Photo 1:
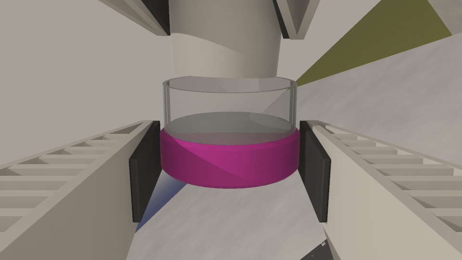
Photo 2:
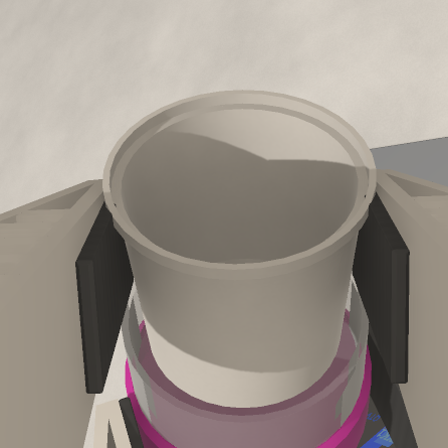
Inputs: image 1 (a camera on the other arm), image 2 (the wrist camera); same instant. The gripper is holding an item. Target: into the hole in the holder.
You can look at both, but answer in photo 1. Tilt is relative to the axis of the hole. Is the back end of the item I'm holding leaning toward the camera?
No.
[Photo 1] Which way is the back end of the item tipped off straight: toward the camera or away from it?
The back end is tipped away from the camera.
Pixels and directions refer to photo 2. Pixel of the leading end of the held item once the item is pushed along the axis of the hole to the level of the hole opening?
(245, 338)
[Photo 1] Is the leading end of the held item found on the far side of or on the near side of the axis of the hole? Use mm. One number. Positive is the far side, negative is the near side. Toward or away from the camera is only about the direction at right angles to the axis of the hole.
-5
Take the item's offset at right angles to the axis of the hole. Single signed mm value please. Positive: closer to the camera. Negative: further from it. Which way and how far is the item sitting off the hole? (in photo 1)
5
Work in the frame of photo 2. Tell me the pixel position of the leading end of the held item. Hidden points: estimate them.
(244, 327)
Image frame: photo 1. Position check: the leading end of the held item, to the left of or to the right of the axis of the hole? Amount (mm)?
left, 2 mm
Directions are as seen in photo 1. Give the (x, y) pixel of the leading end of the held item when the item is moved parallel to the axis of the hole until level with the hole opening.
(224, 84)
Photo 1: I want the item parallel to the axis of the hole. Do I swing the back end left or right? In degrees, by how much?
left, 2.0 deg
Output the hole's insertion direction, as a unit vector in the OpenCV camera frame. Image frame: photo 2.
[0.05, 0.70, 0.71]
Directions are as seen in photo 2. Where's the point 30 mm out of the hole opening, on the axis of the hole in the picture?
(237, 196)
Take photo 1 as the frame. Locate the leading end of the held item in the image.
(224, 74)
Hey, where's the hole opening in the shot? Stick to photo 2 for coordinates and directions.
(244, 311)
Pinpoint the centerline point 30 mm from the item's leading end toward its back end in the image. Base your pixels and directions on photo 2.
(239, 197)
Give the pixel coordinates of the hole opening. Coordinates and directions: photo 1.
(229, 82)
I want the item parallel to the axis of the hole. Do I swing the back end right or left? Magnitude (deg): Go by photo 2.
left, 0.9 deg
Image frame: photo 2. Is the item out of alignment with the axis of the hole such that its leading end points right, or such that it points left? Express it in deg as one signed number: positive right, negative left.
-0.9
